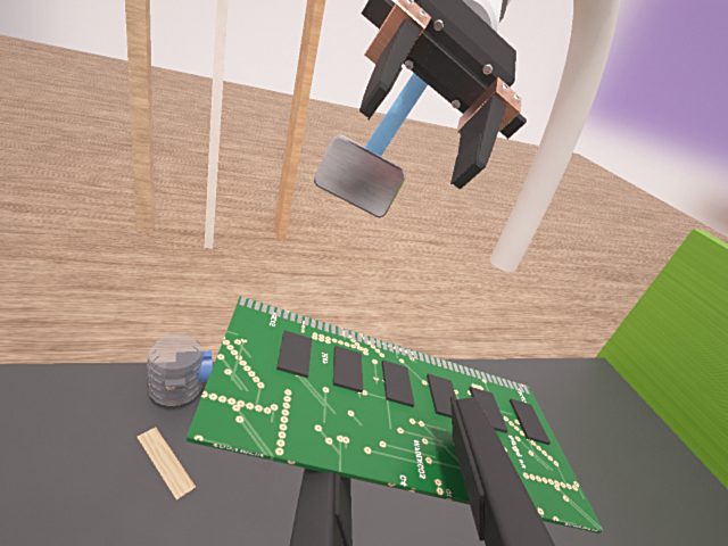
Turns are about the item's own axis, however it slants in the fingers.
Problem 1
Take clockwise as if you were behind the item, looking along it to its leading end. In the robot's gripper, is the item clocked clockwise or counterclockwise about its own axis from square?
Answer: clockwise

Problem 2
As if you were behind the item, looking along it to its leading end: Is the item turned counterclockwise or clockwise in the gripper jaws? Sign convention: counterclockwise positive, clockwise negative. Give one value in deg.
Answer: -32
